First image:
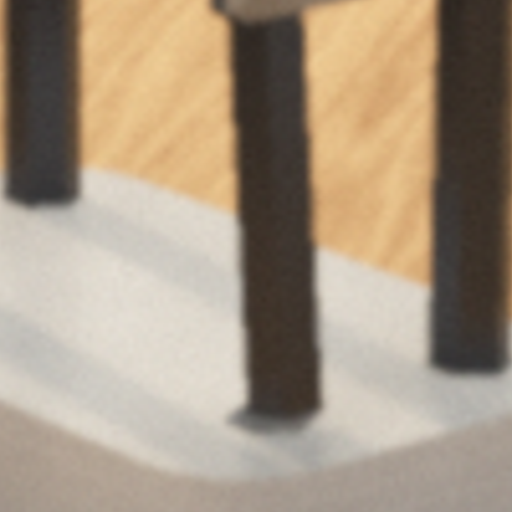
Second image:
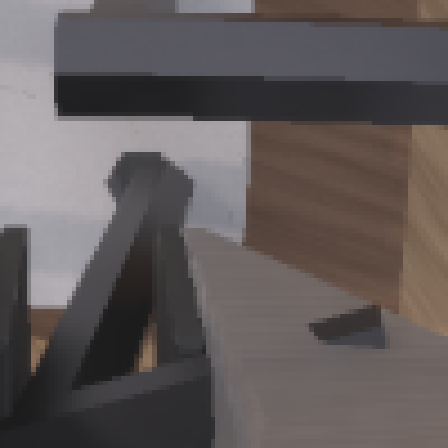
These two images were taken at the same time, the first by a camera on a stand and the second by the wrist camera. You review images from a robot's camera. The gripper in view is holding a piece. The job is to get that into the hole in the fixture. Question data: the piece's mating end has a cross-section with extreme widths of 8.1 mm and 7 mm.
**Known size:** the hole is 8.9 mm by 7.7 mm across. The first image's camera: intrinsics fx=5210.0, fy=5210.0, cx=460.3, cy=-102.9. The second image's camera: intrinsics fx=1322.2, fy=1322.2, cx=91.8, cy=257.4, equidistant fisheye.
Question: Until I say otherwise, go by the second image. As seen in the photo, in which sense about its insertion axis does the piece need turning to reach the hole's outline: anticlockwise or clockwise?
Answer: clockwise
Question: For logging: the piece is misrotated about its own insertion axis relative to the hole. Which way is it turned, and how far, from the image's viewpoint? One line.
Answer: counterclockwise 20 degrees
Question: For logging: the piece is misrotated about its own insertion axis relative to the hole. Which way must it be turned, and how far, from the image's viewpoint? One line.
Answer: clockwise 20 degrees
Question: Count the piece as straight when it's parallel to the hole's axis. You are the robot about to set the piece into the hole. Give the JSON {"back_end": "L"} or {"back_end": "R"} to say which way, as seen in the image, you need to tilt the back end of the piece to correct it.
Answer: {"back_end": "R"}
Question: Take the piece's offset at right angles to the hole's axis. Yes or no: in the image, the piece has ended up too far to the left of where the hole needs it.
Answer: No
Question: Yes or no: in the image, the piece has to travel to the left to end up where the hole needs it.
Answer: Yes
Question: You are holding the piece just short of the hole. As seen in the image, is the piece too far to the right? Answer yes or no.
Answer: Yes
